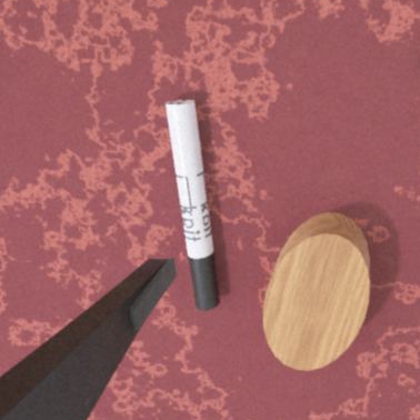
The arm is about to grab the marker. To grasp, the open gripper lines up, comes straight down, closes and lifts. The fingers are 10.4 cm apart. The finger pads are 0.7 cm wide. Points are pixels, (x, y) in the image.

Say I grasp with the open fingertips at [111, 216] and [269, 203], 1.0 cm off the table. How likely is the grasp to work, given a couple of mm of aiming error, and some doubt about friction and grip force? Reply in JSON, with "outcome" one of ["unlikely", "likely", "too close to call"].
{"outcome": "too close to call"}
